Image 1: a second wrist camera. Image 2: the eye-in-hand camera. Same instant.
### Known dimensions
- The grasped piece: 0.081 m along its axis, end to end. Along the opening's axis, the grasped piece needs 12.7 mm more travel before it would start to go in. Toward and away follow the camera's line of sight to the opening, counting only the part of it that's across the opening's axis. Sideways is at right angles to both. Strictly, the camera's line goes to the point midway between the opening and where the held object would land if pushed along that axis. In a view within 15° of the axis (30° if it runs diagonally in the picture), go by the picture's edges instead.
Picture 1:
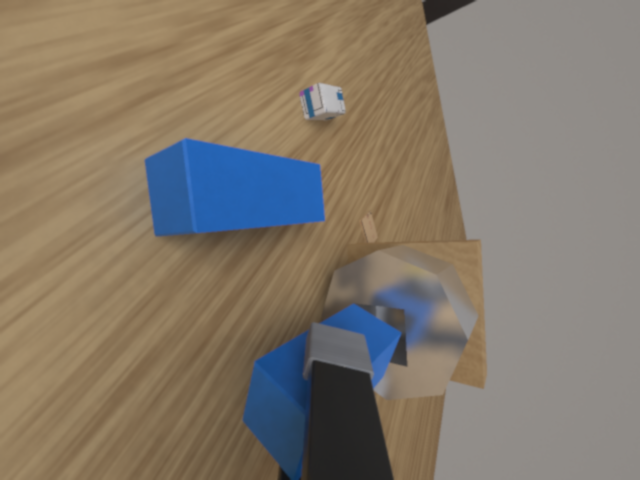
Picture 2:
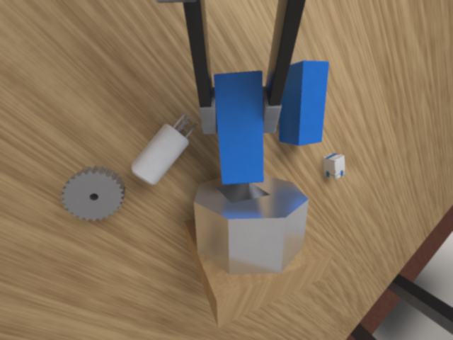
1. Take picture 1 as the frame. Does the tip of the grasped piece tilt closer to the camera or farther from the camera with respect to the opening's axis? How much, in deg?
3° closer
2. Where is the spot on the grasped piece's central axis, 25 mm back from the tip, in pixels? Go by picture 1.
(347, 356)
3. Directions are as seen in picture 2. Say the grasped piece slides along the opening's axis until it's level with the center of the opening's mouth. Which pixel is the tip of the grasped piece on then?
(241, 190)
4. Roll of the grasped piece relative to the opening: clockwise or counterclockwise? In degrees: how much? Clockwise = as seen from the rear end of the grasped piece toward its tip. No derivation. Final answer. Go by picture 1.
24° clockwise
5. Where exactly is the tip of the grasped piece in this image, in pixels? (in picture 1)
(368, 338)
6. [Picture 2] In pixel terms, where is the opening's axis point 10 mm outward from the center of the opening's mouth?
(241, 180)
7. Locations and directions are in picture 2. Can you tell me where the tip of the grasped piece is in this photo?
(241, 177)
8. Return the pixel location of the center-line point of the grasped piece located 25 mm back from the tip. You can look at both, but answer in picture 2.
(240, 149)
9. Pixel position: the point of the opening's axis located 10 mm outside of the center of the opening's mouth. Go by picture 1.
(372, 338)
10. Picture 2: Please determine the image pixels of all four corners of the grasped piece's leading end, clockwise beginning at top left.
(224, 172), (257, 170), (262, 182), (223, 184)
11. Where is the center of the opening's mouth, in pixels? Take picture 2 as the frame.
(241, 190)
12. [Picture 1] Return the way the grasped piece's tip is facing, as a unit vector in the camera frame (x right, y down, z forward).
[0.61, -0.11, 0.79]
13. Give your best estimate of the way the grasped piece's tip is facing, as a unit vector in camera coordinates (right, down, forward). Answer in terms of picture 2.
[0.07, 0.95, 0.29]
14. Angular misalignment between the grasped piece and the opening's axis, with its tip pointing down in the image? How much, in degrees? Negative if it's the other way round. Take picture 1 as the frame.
-1
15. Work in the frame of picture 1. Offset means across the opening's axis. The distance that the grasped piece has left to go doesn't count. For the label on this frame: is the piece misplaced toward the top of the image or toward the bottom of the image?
Top
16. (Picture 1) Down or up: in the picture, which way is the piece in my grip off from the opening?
up
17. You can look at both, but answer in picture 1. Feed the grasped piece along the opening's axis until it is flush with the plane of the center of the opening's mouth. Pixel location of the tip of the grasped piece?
(377, 332)
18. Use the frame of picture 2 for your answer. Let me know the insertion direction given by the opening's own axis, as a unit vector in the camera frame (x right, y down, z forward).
[0.02, 0.96, 0.29]
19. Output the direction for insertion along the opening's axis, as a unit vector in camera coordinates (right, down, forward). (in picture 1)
[0.59, -0.06, 0.80]
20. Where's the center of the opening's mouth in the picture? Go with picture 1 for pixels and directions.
(378, 333)
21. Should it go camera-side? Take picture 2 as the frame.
Yes.
